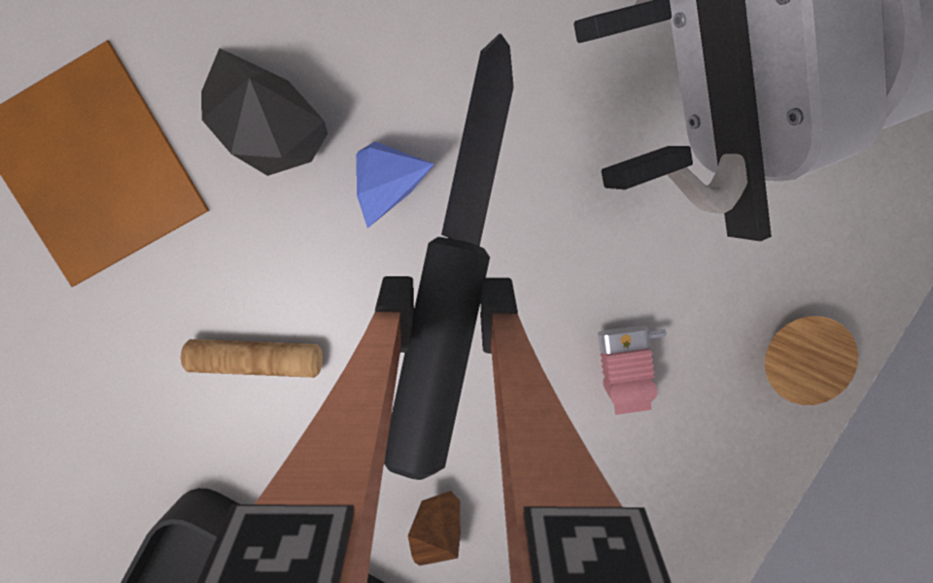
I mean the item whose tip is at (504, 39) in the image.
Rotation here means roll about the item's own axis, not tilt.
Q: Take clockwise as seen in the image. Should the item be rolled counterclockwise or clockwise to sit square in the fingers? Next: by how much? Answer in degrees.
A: 22° clockwise
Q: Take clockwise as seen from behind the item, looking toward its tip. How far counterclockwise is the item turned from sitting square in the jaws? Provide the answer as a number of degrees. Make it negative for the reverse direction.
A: +22
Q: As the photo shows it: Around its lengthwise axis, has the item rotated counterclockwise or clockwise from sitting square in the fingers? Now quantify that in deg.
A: 22° counterclockwise
